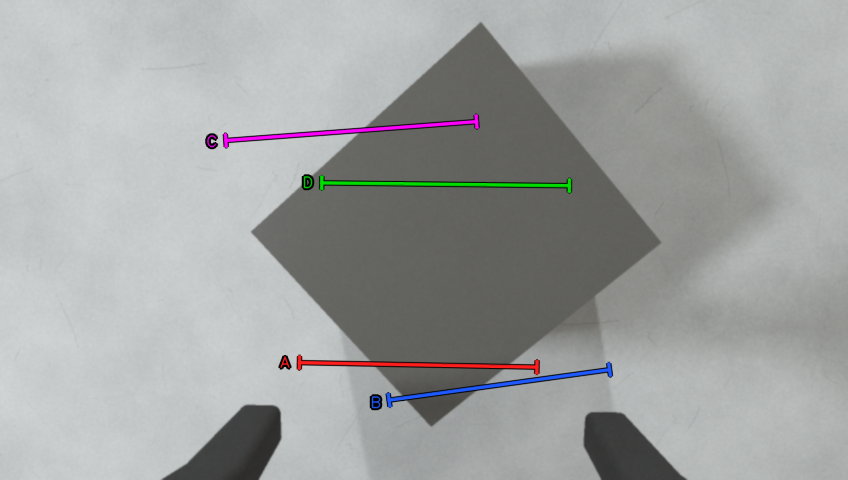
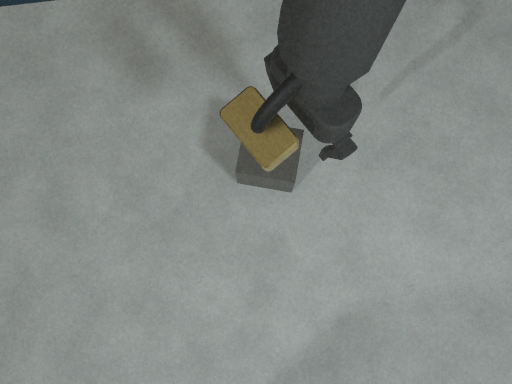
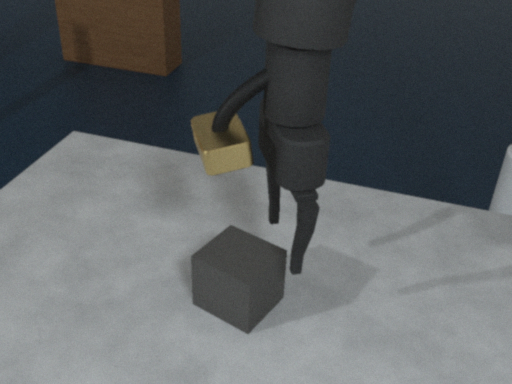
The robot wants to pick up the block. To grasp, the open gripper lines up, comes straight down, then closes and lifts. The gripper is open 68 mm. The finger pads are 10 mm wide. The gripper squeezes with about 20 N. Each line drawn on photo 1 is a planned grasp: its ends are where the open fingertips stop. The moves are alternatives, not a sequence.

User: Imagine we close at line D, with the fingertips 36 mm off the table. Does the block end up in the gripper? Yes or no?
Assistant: No

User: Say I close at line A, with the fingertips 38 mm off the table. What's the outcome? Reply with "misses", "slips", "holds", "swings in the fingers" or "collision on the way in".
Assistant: slips
